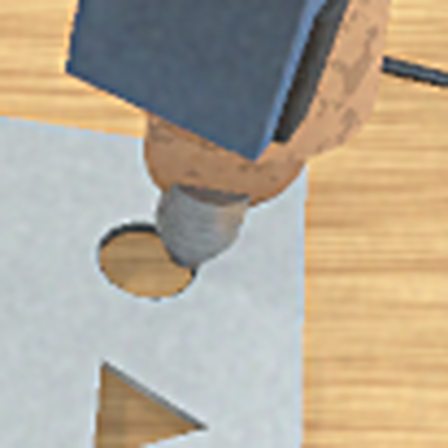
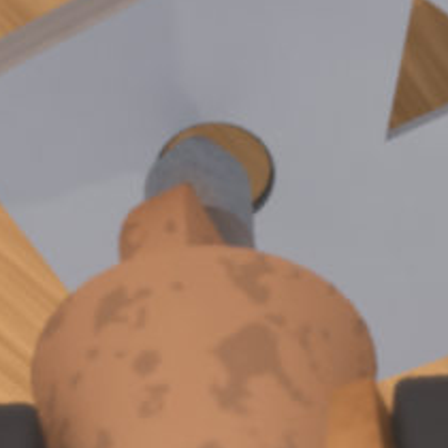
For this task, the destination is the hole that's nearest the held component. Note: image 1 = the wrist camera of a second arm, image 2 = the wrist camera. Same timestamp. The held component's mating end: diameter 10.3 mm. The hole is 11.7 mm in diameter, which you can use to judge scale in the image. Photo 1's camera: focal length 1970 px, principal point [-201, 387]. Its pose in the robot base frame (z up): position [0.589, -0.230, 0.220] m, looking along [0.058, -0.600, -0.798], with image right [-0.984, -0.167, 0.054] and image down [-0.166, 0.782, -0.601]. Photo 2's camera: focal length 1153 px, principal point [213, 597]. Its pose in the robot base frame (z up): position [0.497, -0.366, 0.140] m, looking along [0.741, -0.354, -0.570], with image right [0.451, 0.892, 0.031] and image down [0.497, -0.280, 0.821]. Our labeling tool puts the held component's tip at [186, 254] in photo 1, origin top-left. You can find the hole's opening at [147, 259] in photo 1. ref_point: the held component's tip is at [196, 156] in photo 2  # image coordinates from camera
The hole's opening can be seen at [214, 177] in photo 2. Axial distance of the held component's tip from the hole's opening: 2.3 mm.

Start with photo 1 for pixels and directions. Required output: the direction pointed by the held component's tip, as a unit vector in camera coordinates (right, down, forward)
[-0.05, 0.60, 0.80]
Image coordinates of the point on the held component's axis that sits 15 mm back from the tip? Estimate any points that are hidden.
[213, 171]
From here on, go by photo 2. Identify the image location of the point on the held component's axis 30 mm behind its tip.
[204, 372]
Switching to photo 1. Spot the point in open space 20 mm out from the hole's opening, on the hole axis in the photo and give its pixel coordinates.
[180, 148]
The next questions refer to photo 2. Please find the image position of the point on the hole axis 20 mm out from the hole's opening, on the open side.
[221, 309]
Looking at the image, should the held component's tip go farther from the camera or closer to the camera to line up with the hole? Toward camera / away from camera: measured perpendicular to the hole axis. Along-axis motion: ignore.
farther
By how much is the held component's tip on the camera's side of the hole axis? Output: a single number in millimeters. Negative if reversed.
4.1
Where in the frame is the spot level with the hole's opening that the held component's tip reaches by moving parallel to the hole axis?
[195, 143]
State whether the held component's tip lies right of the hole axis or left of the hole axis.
left
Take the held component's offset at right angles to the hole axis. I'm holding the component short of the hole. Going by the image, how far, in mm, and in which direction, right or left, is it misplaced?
1.7 mm, left
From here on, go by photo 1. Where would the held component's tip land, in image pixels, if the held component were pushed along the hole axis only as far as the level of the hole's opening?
[182, 266]
